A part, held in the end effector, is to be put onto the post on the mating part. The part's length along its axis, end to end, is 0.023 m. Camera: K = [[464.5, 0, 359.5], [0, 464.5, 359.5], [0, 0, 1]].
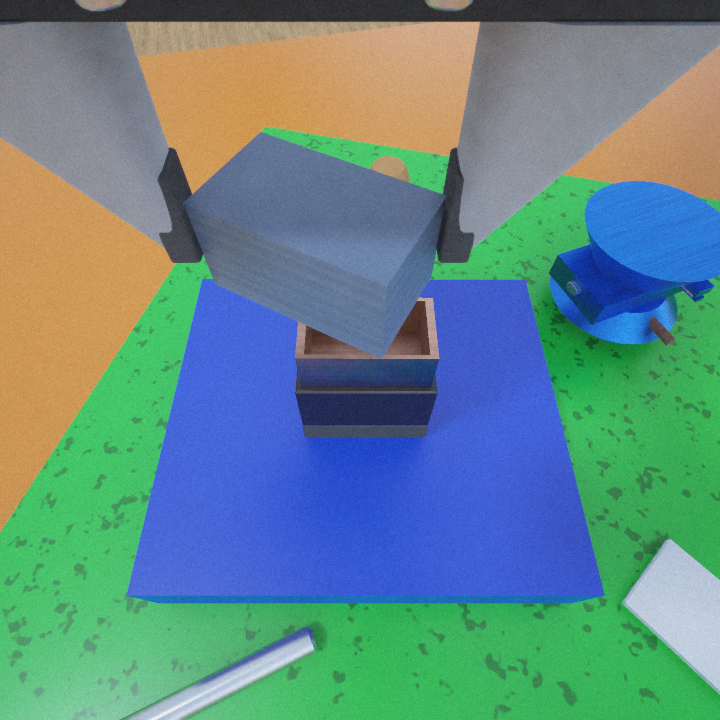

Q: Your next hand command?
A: Twist the part 28° anticlockwise, as seen from its upper end. Move the part 10.4 mm to the right and 3.0 mm away from the viewer. Then slide it straight on.
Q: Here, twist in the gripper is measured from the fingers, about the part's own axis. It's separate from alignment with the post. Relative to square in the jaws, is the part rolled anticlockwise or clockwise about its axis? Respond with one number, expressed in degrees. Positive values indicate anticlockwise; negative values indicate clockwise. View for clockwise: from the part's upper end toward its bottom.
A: -28
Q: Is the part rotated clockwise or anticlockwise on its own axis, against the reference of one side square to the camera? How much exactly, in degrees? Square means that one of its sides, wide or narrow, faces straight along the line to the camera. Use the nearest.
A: 35° clockwise
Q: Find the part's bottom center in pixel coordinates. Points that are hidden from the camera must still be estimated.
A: [323, 281]
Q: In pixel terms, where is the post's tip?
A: [366, 326]
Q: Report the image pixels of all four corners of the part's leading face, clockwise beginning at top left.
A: [277, 217], [431, 277], [381, 360], [215, 284]
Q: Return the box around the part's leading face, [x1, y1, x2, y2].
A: [215, 217, 431, 360]
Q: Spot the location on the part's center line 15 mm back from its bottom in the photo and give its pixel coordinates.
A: [318, 231]
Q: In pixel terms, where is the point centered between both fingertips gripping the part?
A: [320, 248]
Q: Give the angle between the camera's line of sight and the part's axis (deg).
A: 41
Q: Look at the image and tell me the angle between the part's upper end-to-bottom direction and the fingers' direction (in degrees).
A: 0
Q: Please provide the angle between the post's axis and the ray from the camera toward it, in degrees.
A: 36
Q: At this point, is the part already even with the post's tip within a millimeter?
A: No
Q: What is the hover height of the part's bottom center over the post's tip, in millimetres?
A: 22.3
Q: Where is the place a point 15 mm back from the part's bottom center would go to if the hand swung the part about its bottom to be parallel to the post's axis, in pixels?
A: [319, 231]
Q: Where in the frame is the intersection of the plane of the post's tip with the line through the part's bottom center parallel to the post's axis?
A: [329, 337]
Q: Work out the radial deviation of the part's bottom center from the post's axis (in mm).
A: 10.8
